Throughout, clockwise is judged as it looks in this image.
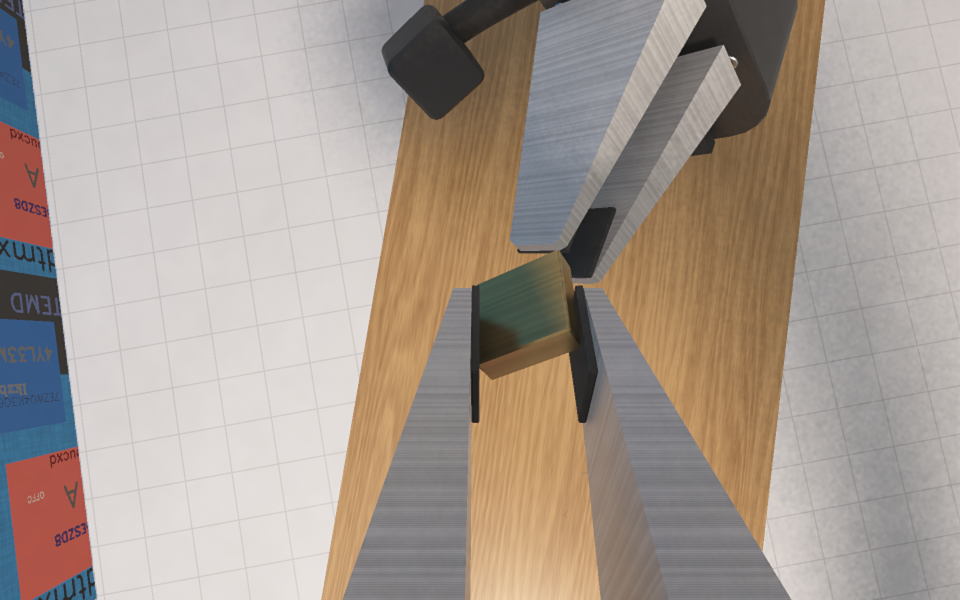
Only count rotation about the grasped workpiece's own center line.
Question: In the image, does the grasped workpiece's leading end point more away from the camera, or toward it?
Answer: away

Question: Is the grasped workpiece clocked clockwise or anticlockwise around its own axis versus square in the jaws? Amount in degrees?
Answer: 31° anticlockwise
